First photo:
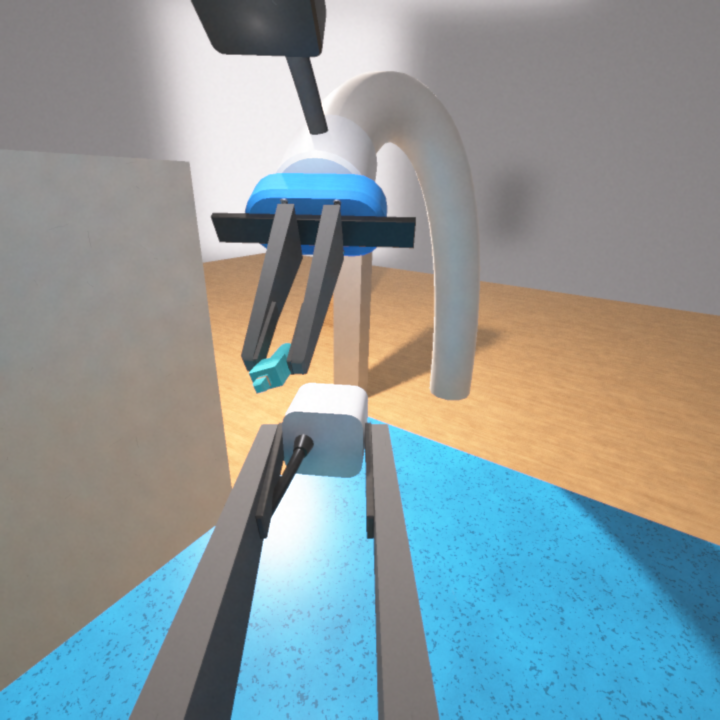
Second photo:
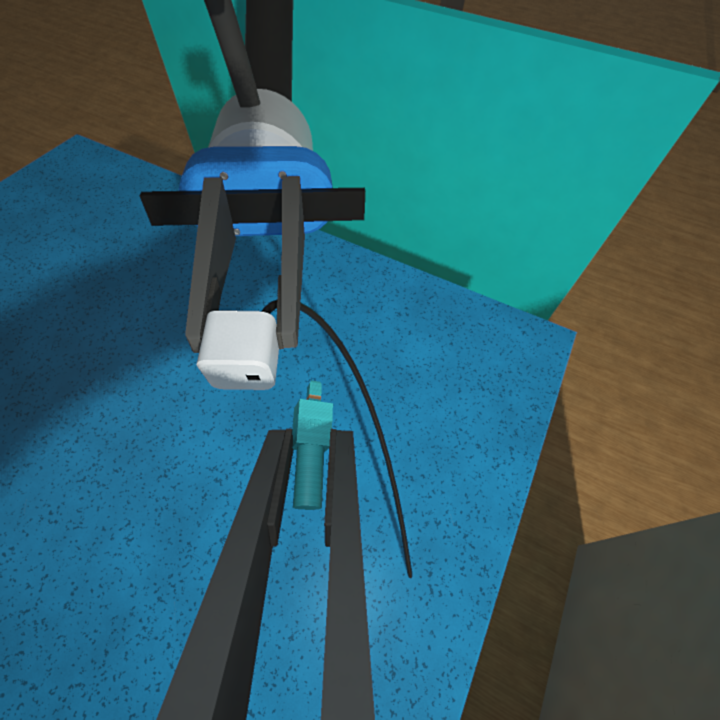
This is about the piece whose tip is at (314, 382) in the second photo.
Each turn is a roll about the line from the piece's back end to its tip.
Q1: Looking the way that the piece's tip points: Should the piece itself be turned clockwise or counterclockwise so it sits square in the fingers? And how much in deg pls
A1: 19 degrees counterclockwise
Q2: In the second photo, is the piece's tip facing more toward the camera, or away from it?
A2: Away
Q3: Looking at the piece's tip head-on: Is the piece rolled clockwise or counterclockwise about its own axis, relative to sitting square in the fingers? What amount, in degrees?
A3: 19 degrees counterclockwise
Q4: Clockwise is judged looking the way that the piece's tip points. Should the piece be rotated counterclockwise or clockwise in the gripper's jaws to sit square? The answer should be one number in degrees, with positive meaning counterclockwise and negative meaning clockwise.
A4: 19
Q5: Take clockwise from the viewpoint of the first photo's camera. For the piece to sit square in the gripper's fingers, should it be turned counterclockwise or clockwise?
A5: Clockwise
